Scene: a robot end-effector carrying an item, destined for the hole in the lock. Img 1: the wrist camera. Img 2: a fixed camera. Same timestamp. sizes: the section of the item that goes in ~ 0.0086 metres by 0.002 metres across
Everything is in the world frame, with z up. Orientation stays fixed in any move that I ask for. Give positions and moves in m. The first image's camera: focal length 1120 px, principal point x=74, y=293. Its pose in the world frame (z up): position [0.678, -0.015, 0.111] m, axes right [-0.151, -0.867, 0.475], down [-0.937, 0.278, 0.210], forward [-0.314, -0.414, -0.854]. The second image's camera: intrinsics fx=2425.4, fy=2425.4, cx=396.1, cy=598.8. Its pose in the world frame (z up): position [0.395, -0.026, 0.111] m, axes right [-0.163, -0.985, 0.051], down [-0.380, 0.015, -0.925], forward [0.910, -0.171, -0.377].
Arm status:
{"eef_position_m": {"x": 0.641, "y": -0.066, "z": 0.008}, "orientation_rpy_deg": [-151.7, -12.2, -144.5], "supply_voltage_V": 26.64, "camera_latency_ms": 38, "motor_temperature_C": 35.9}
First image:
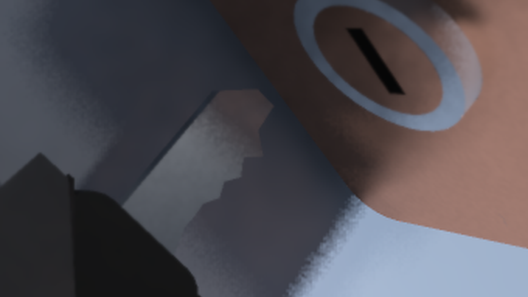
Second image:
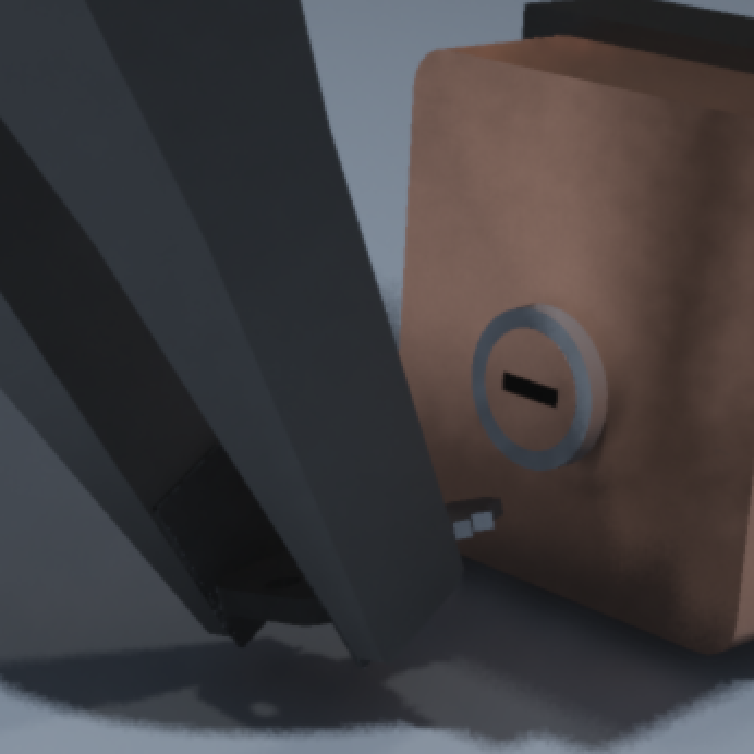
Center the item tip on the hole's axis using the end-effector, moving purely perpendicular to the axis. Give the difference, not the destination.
{"x": 0.000, "y": 0.000, "z": 0.013}

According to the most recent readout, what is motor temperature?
35.9 C
